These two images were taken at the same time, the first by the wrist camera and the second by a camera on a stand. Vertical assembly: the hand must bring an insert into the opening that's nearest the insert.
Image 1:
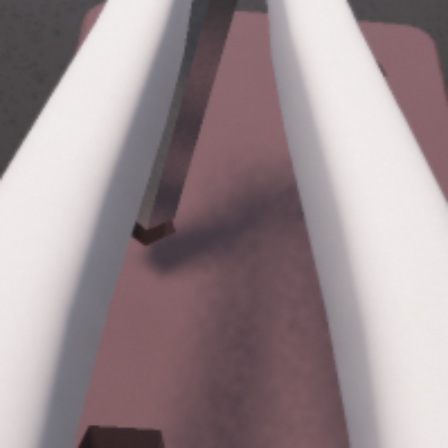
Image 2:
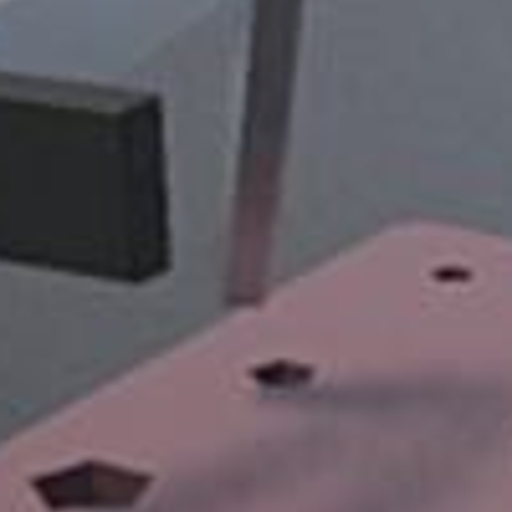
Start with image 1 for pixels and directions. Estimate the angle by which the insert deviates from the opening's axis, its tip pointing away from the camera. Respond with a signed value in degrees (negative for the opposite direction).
0
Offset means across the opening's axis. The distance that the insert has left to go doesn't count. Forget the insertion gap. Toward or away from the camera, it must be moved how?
Away from the camera
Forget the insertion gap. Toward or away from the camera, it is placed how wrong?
Too much toward the camera
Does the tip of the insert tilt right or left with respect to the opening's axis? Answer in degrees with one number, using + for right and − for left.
-8
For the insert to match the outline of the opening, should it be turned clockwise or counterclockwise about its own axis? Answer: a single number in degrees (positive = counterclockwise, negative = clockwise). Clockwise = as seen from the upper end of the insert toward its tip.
0
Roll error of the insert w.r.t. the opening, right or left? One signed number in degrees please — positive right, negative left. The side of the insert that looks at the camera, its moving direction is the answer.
0
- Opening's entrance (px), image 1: [148, 222]
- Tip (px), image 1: [149, 207]
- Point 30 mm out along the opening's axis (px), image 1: [158, 79]
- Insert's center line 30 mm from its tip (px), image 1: [191, 51]
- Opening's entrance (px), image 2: [282, 373]
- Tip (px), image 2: [241, 295]
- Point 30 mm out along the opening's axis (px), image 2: [279, 147]
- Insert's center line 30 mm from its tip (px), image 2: [265, 69]
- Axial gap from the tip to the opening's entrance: 13.6 mm
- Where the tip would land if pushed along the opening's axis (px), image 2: [243, 398]
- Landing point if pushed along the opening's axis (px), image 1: [144, 270]
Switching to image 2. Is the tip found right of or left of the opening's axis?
Left
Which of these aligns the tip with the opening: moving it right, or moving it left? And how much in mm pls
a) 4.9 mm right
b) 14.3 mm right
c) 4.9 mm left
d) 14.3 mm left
a
